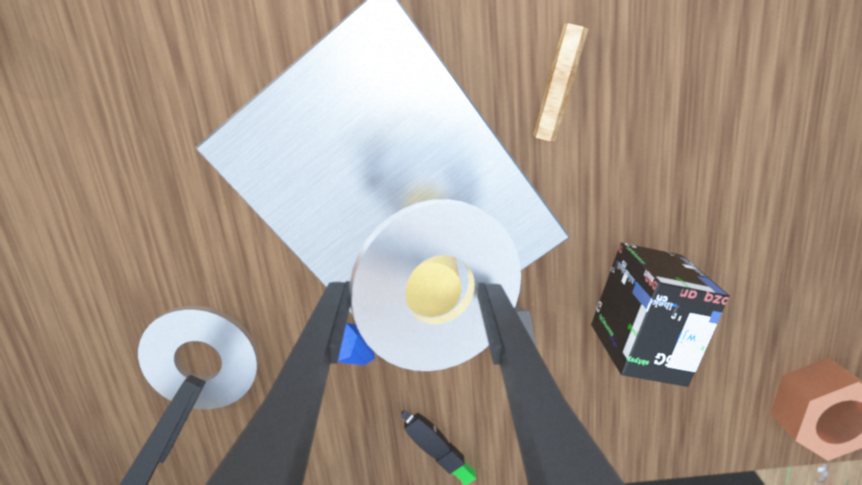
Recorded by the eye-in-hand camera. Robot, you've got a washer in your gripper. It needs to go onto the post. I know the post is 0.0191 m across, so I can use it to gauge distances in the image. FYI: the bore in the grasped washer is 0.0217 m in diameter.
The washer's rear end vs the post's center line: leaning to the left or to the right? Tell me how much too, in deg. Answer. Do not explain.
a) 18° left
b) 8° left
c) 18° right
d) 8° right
c

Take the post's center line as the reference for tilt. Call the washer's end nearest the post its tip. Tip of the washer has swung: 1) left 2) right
1

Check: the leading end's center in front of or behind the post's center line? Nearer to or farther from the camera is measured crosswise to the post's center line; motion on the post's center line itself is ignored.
in front

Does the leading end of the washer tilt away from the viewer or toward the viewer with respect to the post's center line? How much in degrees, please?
away, 2°

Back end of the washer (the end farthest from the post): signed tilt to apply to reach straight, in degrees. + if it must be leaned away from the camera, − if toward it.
2°

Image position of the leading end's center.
(435,284)

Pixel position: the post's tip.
(431,290)

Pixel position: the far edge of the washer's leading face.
(442,361)

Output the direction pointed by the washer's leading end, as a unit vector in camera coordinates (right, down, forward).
[-0.33, -0.28, 0.90]

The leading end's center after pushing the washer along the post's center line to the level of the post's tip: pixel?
(434,273)
